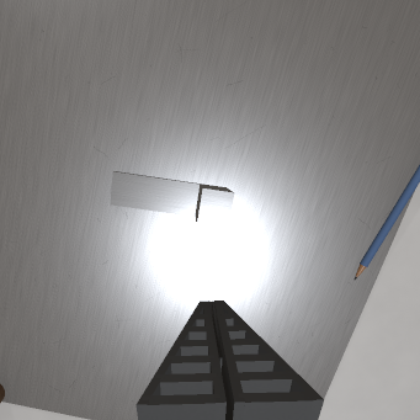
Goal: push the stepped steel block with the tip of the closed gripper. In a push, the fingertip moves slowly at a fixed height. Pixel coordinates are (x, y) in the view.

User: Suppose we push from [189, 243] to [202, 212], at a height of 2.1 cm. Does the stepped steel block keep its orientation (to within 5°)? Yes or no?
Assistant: No
